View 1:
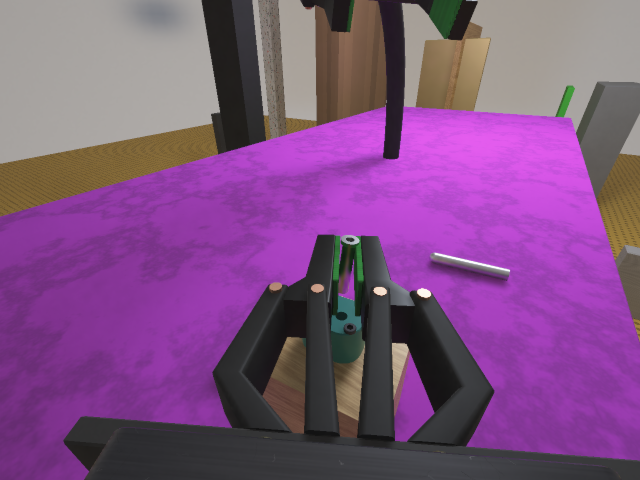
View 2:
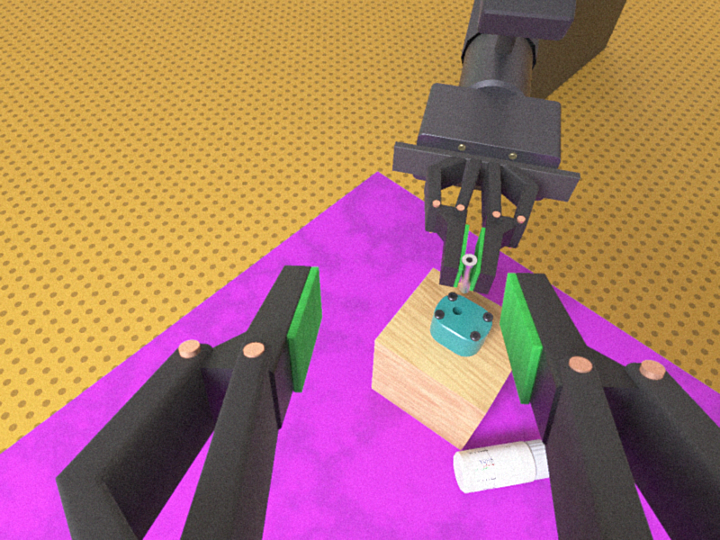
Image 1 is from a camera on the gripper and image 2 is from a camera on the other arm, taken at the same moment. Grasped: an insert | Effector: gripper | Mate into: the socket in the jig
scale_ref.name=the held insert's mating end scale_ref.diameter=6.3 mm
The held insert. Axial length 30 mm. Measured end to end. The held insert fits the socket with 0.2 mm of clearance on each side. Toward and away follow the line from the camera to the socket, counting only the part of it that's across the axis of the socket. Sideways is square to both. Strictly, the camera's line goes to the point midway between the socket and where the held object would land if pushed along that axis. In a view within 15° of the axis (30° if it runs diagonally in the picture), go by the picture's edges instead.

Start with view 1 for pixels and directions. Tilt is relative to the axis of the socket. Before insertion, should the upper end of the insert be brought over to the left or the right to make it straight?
left
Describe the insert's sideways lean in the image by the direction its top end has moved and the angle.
Right, 5.2°
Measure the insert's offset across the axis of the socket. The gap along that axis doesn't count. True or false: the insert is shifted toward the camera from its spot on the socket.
True
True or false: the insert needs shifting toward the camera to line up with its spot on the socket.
False
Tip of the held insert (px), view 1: (342, 289)
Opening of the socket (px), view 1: (341, 316)
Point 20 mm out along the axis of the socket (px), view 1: (342, 288)
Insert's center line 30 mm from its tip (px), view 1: (350, 239)
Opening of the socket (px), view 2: (457, 310)
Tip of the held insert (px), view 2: (464, 289)
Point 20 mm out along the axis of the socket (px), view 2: (463, 294)
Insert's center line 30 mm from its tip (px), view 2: (469, 260)
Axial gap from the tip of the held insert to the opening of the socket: 21.7 mm
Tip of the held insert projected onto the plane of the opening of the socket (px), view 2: (458, 306)
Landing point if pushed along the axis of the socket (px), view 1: (341, 320)
